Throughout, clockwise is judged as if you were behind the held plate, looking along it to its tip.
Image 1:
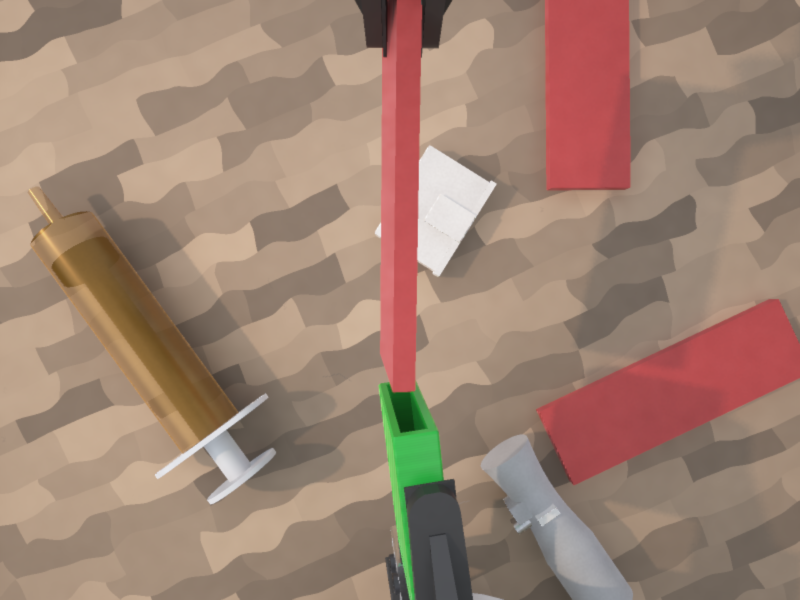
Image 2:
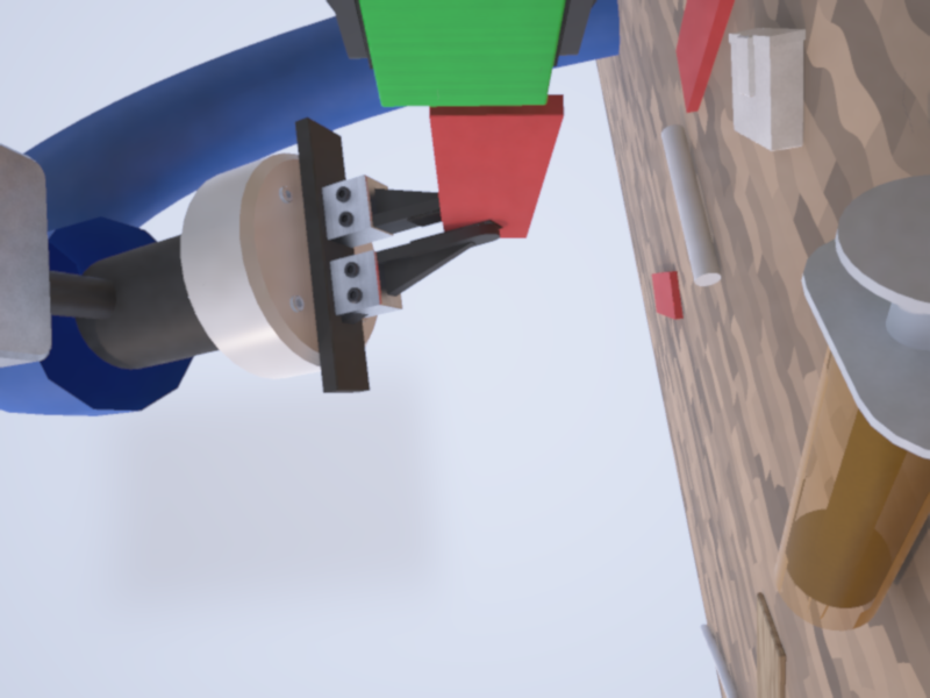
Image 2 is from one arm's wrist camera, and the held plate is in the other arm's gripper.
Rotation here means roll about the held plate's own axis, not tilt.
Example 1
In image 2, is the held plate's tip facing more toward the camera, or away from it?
toward

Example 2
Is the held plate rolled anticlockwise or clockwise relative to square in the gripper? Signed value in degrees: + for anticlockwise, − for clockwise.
7.4
